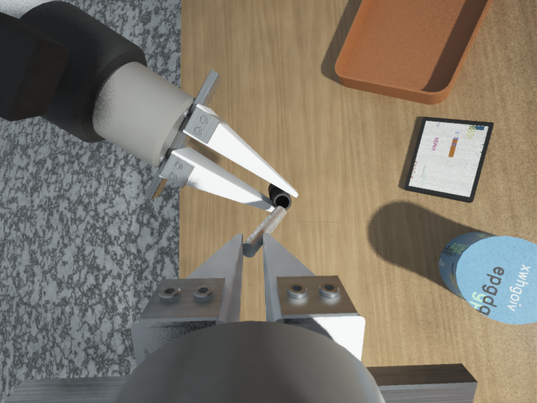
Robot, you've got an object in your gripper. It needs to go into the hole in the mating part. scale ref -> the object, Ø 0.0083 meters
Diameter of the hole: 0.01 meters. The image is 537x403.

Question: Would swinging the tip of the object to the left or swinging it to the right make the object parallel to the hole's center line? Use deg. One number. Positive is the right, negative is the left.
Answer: -24

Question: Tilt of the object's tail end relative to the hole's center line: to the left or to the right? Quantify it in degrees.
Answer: left, 24°
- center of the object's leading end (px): (279, 211)
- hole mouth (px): (282, 202)
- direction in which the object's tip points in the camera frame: [0.35, -0.35, 0.87]
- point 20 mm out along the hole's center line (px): (285, 210)
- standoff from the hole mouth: 12 mm
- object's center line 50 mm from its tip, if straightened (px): (288, 242)
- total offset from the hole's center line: 4 mm
